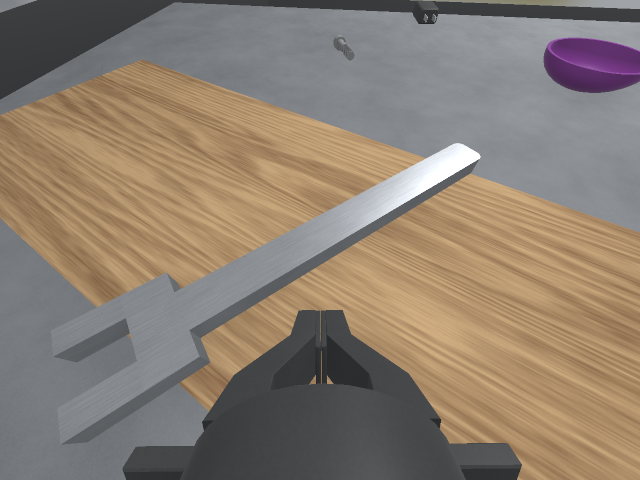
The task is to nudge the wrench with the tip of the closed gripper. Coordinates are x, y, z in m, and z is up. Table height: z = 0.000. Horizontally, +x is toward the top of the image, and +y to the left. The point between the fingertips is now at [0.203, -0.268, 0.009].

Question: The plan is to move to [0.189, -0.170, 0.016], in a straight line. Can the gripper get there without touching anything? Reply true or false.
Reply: false
